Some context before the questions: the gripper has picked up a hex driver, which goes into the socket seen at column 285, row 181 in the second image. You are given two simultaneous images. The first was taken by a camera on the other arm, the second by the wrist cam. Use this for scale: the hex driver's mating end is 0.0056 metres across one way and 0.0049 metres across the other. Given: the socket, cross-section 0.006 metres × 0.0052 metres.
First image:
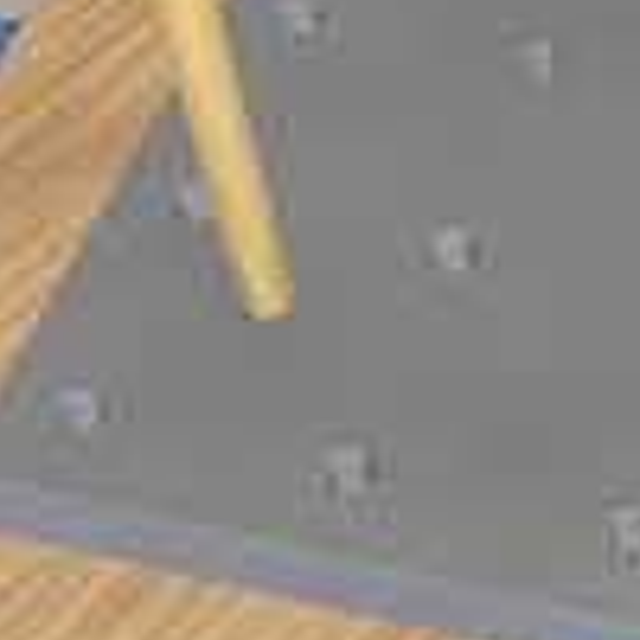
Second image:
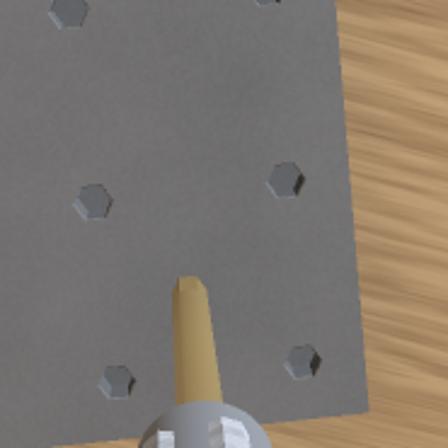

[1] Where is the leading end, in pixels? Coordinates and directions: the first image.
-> [269, 301]
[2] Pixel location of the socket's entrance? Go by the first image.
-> [350, 471]
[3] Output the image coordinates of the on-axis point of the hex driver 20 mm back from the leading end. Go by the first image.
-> [231, 168]
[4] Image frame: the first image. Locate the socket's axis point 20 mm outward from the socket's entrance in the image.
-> [317, 343]
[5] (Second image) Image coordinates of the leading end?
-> [188, 290]
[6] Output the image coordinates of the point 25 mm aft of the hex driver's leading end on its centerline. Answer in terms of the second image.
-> [192, 333]
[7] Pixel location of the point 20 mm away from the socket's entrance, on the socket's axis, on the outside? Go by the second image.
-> [297, 203]
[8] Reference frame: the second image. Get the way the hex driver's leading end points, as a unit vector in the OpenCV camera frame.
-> [-0.02, -0.24, 0.97]
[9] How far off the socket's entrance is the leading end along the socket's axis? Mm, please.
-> 3 mm
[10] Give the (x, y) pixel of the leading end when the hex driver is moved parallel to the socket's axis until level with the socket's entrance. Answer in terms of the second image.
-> [188, 286]
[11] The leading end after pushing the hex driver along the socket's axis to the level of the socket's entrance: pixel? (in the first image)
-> [274, 318]
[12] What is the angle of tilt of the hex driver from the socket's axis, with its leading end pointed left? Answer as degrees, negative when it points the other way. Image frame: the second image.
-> +1
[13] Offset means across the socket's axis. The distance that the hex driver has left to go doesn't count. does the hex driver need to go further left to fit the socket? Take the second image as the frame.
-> no
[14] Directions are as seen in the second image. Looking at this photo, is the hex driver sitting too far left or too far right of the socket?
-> It's sitting too far left.
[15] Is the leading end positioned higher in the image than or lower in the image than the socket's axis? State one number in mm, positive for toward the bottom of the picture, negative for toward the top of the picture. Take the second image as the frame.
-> +17
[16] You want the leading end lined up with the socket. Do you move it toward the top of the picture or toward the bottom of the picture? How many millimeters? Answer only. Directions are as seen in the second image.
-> 17 mm up
